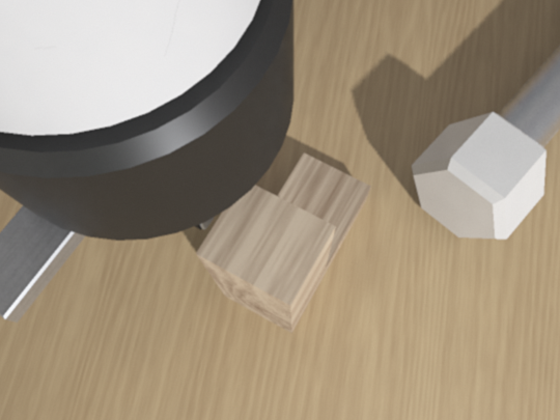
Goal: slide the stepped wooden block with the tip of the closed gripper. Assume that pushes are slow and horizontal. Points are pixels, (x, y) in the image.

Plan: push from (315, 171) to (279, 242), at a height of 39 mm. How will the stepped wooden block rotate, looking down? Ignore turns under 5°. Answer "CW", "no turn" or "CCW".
no turn

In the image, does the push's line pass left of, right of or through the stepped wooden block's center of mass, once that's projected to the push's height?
Through it

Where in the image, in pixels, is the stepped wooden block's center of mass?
(282, 252)

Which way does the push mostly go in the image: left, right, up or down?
down
